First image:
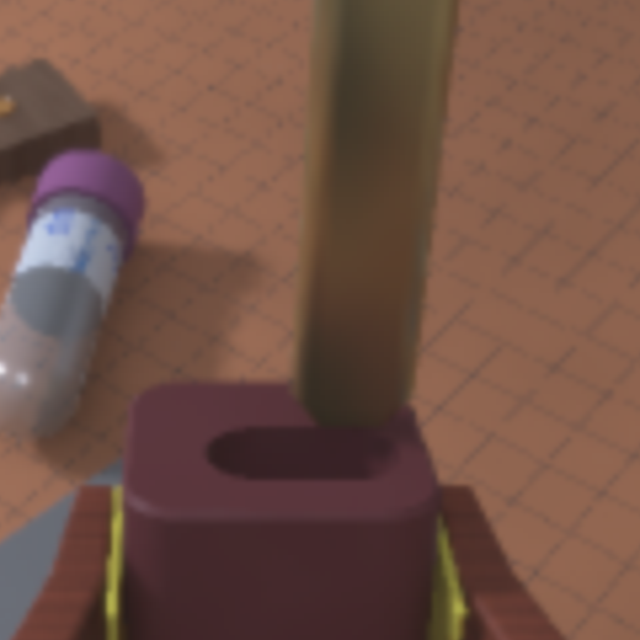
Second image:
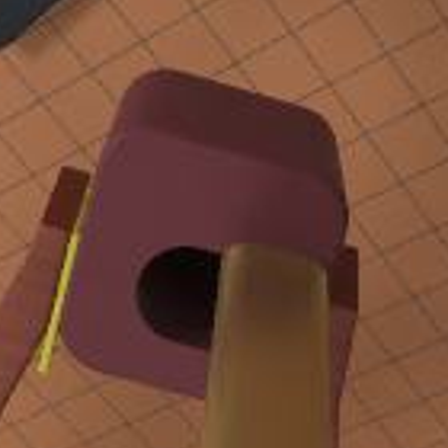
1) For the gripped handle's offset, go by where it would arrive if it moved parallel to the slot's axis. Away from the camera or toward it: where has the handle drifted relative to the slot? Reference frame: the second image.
Toward it

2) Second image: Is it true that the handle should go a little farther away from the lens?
Yes

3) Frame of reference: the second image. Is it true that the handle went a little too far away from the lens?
No

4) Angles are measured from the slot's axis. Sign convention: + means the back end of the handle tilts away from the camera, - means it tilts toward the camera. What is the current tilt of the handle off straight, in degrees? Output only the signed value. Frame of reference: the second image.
+7

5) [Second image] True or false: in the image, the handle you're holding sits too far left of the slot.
False

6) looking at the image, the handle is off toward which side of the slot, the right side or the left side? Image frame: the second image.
the right side

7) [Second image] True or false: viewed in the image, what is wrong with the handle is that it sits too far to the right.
True
